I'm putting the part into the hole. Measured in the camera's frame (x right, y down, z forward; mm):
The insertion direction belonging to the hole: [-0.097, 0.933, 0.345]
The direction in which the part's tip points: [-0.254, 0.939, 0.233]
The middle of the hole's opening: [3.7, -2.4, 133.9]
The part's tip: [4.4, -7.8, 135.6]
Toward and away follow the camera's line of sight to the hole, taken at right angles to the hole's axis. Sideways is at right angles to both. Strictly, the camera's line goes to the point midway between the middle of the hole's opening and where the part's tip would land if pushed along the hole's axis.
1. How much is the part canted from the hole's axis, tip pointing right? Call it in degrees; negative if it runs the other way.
-9

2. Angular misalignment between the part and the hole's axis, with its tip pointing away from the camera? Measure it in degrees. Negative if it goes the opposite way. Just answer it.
-7

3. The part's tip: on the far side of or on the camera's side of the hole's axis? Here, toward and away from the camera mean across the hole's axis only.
Far side
